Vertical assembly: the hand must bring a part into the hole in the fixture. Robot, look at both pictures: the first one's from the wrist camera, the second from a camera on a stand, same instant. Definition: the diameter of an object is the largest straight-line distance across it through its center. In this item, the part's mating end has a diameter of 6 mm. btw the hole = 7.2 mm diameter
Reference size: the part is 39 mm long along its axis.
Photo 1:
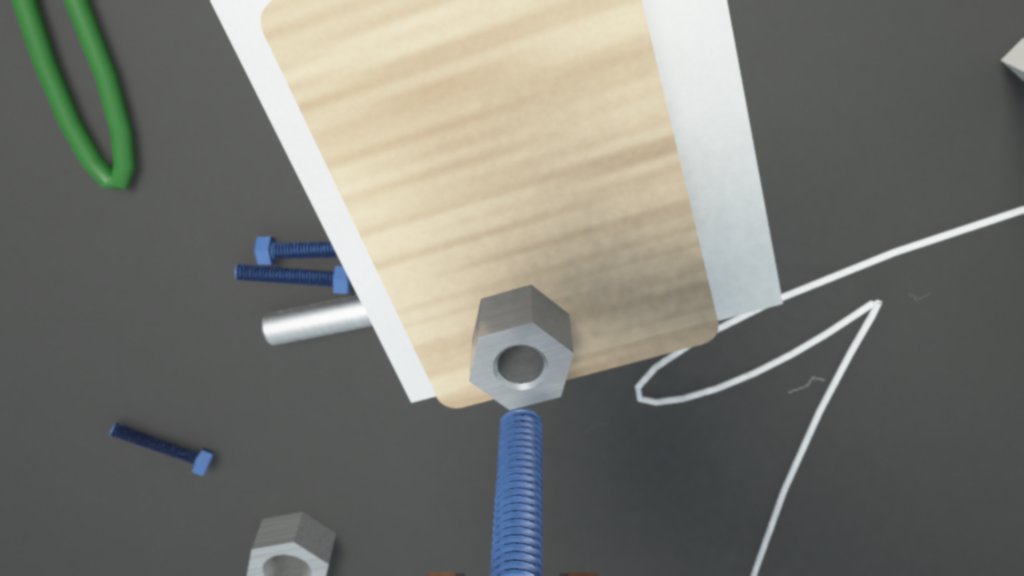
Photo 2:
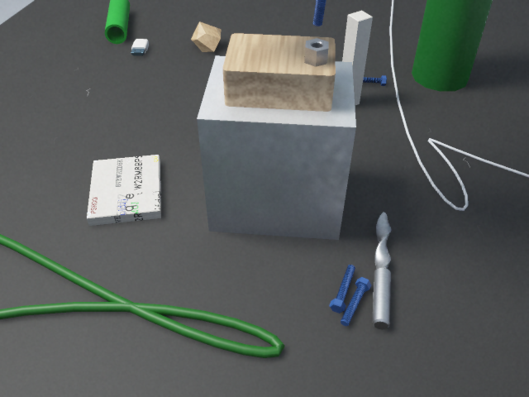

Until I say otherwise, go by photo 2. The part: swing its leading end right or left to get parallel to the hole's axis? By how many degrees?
right, 4.1°
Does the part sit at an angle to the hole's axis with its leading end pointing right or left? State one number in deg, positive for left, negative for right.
4.1
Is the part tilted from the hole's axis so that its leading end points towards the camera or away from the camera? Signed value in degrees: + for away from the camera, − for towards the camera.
3.3
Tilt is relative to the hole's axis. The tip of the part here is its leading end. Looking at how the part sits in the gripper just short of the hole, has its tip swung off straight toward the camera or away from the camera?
Its tip has swung 3.3° away from the camera.
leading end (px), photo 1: [521, 422]
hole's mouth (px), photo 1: [520, 367]
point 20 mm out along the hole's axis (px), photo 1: [522, 458]
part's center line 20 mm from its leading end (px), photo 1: [517, 546]
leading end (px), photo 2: [317, 24]
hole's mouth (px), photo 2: [317, 44]
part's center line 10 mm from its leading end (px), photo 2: [319, 9]
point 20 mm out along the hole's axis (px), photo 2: [319, 14]
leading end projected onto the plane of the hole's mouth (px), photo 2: [315, 44]
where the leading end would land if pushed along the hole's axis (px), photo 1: [520, 363]
